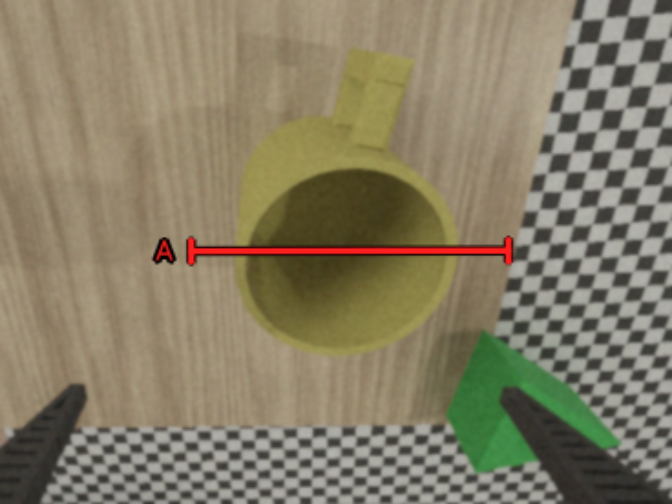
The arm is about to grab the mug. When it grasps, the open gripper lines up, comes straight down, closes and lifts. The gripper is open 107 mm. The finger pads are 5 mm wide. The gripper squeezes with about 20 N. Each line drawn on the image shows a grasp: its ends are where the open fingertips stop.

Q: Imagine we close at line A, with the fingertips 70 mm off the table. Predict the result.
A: It's held firmly, and lifts cleanly.
